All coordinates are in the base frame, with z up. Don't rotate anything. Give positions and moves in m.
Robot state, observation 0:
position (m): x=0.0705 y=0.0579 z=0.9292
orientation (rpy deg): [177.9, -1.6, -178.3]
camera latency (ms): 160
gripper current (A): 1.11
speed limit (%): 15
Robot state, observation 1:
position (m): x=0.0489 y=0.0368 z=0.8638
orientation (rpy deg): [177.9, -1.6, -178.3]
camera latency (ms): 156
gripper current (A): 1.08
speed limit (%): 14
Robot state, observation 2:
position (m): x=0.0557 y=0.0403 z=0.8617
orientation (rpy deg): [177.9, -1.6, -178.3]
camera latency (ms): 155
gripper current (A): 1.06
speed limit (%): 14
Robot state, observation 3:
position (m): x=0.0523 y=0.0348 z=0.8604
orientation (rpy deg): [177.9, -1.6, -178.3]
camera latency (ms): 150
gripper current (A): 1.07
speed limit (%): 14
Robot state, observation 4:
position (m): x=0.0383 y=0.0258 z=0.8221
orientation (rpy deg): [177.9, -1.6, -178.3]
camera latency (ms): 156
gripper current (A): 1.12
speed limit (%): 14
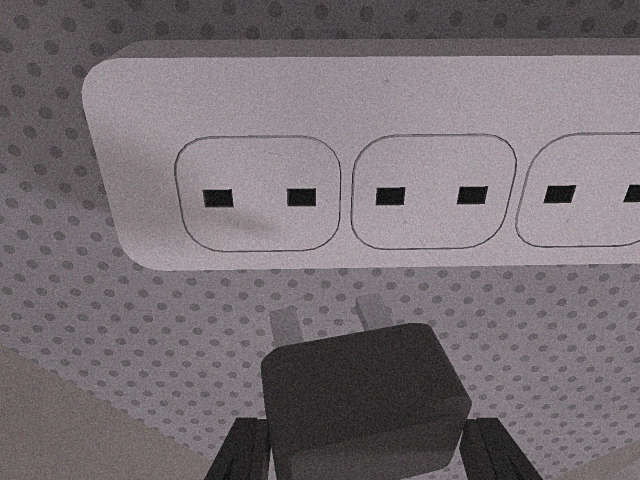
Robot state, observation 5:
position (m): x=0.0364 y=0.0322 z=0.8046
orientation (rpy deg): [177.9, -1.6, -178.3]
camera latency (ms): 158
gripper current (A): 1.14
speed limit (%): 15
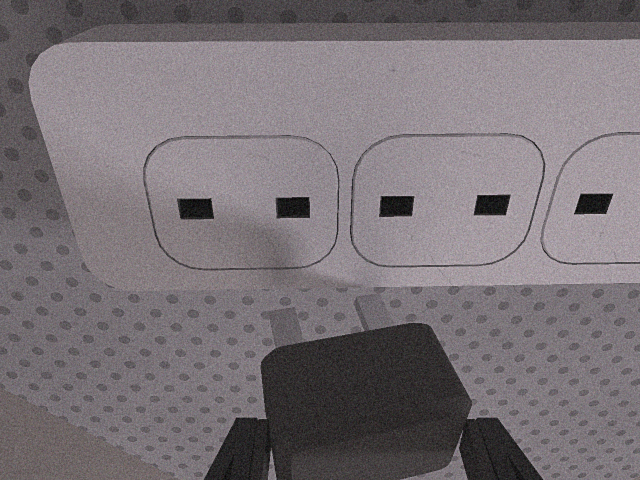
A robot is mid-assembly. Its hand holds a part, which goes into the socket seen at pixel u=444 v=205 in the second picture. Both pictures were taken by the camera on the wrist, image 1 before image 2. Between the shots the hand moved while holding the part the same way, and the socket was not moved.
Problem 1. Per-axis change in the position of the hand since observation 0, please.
x=-0.0341 y=-0.0257 z=-0.1246
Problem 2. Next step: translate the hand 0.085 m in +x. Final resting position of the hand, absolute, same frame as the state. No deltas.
x=0.1214 y=0.0322 z=0.8046
